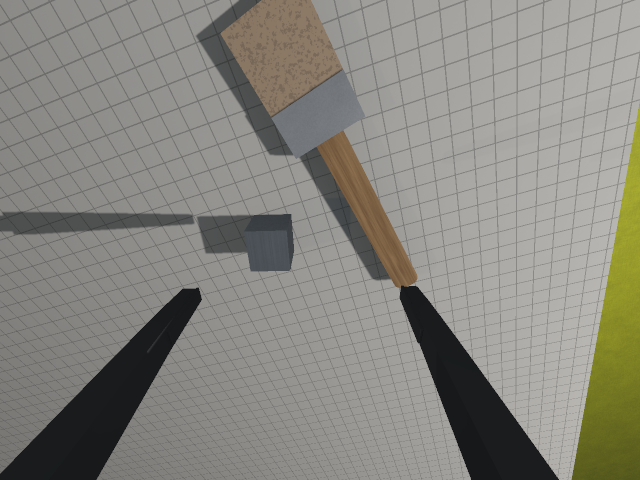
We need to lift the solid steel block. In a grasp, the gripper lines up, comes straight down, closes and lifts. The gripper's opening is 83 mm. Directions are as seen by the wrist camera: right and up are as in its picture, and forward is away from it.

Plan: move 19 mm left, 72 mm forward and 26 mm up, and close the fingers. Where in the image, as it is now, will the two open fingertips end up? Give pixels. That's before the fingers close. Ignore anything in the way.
(218, 234) and (340, 233)

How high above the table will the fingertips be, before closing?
13 mm

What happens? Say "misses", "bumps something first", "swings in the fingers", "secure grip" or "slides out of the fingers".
secure grip

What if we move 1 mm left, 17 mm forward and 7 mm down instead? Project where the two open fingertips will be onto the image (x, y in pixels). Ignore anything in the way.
(214, 301) and (387, 299)

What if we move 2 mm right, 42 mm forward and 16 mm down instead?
(236, 307) and (382, 306)

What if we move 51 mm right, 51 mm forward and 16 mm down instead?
(322, 303) and (460, 302)

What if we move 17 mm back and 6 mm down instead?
(179, 321) and (414, 319)

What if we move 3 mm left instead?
(194, 293) and (393, 291)

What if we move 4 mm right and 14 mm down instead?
(209, 327) and (409, 326)

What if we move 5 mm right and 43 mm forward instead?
(242, 278) and (387, 277)

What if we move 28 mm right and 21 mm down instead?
(268, 344) and (468, 342)
